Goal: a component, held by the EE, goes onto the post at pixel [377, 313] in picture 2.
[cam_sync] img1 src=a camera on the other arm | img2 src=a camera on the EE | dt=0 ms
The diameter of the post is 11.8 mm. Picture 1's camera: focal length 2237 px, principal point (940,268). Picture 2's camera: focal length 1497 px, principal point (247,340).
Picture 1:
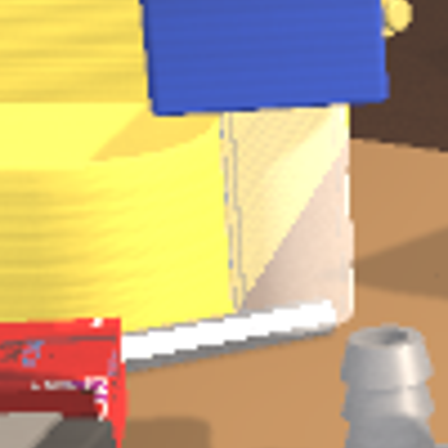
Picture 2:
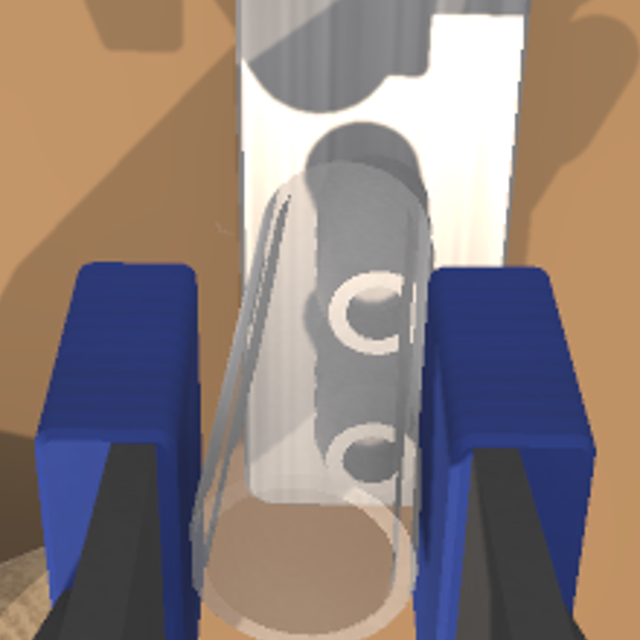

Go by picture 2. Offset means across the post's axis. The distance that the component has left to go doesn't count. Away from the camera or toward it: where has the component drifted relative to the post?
Toward it
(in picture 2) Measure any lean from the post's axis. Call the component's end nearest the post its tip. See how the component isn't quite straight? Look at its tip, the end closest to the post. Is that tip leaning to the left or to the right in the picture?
Right
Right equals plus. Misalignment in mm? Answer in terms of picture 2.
-2.7 mm
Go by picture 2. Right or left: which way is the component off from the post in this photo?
It's off to the left.
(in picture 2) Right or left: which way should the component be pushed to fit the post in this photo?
It should be pushed to the right.
